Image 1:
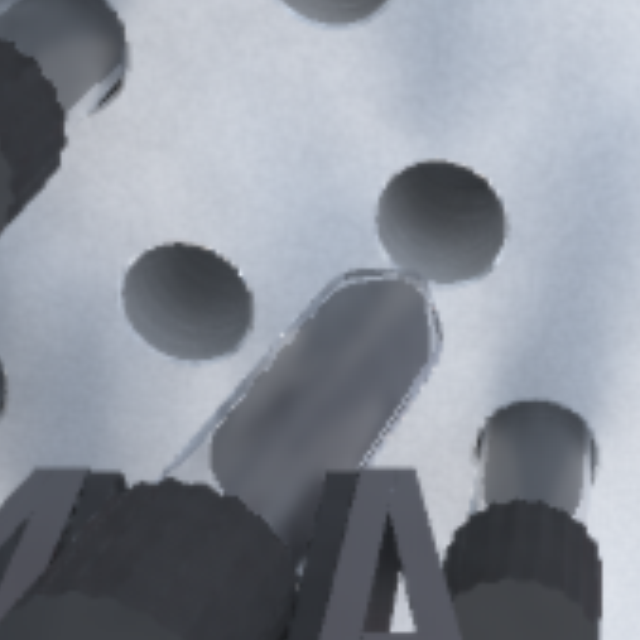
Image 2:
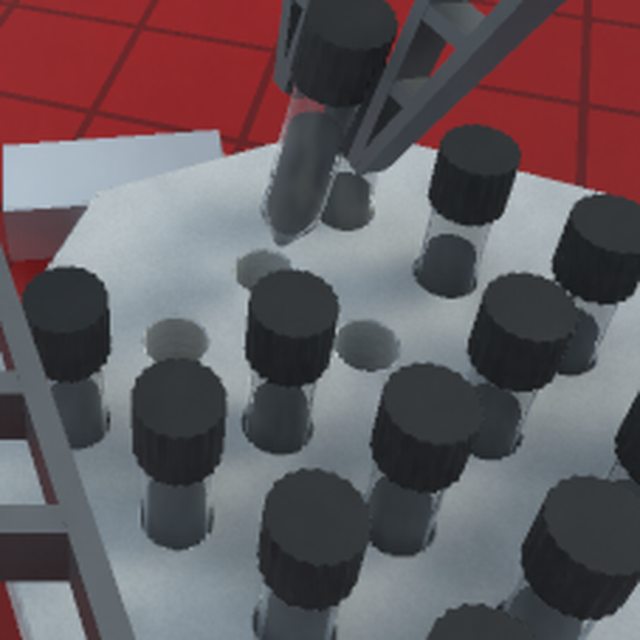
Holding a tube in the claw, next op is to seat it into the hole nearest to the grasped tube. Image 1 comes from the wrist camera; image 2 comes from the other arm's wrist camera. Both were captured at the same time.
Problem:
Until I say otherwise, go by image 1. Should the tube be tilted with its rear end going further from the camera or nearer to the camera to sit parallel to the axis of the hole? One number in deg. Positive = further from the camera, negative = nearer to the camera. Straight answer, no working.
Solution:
-3.8

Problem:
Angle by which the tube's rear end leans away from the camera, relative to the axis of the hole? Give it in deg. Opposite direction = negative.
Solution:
3.8

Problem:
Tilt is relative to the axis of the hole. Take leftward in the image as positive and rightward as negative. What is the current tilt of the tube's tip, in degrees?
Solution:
-9.4°

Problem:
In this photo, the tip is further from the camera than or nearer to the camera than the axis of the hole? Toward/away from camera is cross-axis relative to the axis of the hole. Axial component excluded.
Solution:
Further

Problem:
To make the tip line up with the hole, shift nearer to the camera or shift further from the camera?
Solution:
Nearer
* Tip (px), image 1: (412, 285)
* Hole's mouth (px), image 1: (440, 225)
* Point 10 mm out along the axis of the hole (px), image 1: (429, 263)
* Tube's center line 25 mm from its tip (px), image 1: (321, 405)
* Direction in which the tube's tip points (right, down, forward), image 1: [0.13, -0.49, 0.86]
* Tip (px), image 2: (281, 241)
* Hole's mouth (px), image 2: (264, 271)
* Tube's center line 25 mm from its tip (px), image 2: (304, 167)
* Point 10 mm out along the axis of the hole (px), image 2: (268, 239)
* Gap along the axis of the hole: 10.1 mm
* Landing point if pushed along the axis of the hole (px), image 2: (277, 273)
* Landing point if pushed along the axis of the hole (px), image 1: (424, 245)

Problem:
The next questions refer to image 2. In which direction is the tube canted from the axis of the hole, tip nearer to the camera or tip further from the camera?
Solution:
Further
